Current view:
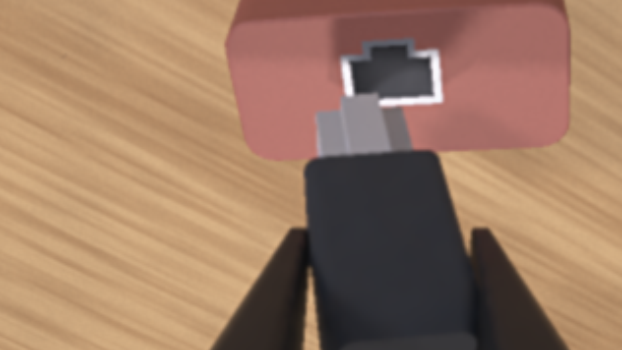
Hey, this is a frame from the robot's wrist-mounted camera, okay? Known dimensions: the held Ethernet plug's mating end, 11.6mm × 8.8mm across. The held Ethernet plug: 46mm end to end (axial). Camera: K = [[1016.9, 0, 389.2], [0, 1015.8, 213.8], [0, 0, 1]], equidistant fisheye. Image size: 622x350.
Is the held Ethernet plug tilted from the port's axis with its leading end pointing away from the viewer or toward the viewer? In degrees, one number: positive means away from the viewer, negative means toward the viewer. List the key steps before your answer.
If it were straight, the held Ethernet plug would be seen about 36° from end-on
It's seen about 34° from end-on
Its rear end leans 36 - 34 = 2° toward the viewer, so its leading end points away from the viewer
Final answer: 2
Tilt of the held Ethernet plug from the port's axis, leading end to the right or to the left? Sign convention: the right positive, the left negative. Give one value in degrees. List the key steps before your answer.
Leading end at [359, 128]
30 mm back along its center line: [387, 274]
If it were straight, that would be at [342, 282]
The difference has a component of 44.6 px to the right
At about 8.87 px/mm, that's 44.6 / 8.87 = 5.0 mm
Its rear end leans asin(5.0 / 30) = 10° that way, so its leading end points to the left
Final answer: -10
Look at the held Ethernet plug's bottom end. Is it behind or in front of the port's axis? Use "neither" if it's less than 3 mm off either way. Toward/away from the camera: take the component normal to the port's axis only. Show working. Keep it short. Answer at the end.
Leading end at [359, 128], port at [392, 79]
Gap along the axis ≈ 13.7 mm
Pushed straight in, it lands at [365, 74]
Its miss has a component of 2.3 px toward the viewer
Scale that way ≈ 5.72 px/mm
Offset = 2.3 / 5.72 = 0.4 mm
Final answer: neither
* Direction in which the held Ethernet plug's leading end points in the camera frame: [-0.13, -0.62, 0.78]
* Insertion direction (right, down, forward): [0.04, -0.65, 0.76]
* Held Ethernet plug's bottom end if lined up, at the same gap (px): [388, 133]
